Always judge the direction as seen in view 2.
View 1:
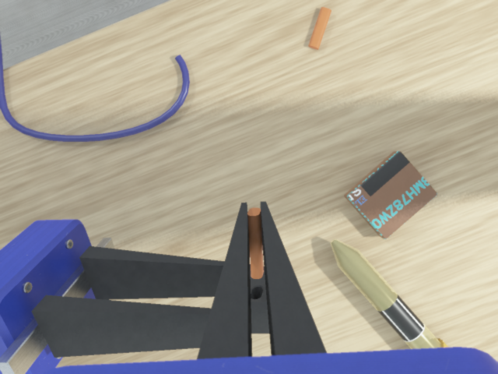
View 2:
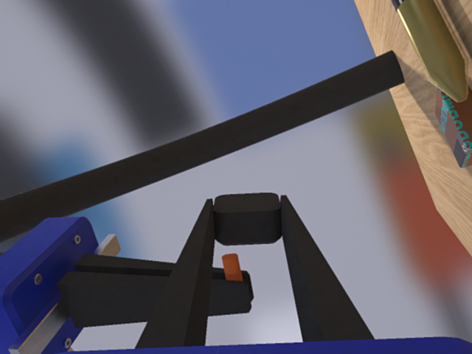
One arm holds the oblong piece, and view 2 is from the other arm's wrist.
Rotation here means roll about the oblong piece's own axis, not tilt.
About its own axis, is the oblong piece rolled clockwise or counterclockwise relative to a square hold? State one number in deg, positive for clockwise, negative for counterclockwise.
-10.7

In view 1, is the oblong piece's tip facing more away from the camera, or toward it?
Away

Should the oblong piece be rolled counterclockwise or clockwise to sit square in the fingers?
Clockwise
